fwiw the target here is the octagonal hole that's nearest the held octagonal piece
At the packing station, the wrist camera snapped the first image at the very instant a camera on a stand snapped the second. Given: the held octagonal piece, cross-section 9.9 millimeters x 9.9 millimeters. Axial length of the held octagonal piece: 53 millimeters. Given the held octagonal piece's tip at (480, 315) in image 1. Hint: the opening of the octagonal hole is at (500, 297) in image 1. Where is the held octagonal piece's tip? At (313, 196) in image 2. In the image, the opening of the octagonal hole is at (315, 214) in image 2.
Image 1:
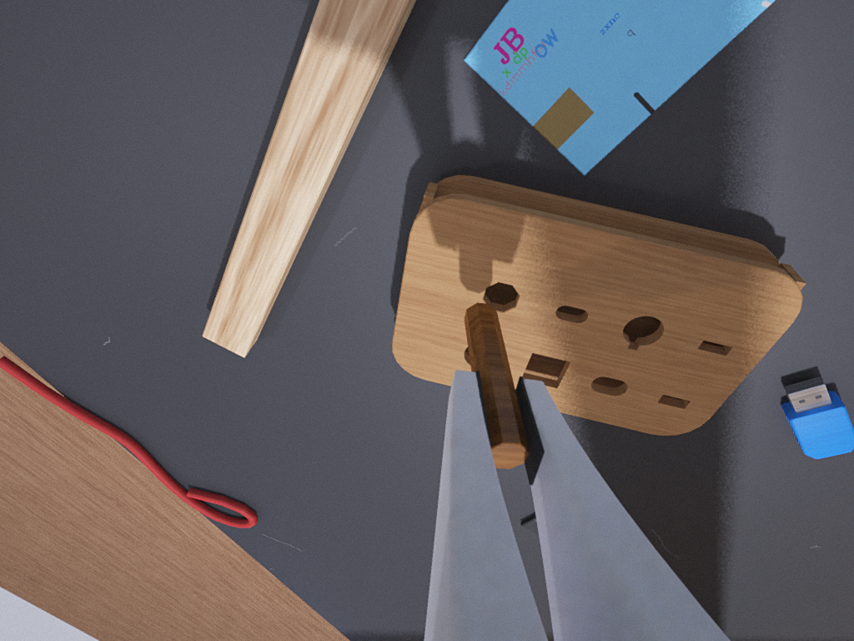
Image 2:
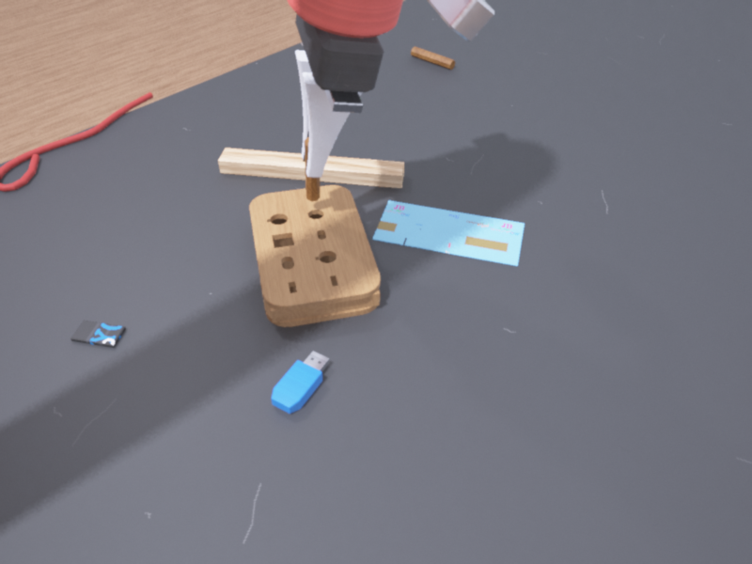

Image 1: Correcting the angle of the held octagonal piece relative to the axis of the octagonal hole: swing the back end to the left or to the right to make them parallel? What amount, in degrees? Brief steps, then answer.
Tip at (480, 315)
50 mm back along its center line: (504, 446)
If it were straight, that would be at (464, 442)
The difference has a component of 40.6 px to the right
At about 4.31 px/mm, that's 40.6 / 4.31 = 9.4 mm
Its back end leans asin(9.4 / 50) = 11° that way, so its tip points to the left
Answer: 11 degrees left
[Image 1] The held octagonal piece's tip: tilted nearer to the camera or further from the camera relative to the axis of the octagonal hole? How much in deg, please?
1 degree nearer
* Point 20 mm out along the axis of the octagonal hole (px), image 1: (498, 335)
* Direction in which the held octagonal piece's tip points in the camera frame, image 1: [-0.03, -0.63, 0.78]
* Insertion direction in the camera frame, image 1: [0.16, -0.61, 0.78]
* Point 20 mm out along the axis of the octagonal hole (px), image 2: (314, 191)
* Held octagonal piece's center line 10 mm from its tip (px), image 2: (312, 186)
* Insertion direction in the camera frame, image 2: [-0.01, 0.72, 0.70]
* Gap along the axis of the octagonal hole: 11.6 mm
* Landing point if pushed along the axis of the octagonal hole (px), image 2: (314, 209)
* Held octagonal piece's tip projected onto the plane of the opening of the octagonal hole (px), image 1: (482, 294)
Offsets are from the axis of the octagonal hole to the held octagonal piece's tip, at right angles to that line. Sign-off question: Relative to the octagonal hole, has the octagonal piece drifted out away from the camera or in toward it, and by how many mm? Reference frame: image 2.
Out away from the camera, 6.1 mm
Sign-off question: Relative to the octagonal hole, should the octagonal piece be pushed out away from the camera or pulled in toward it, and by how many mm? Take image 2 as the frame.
In toward the camera, 6.1 mm
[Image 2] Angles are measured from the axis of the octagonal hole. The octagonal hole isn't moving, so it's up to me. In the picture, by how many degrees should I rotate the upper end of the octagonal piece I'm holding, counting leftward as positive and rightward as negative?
2°
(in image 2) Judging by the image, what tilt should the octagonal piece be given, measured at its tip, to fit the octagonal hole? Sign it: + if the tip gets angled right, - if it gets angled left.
2°
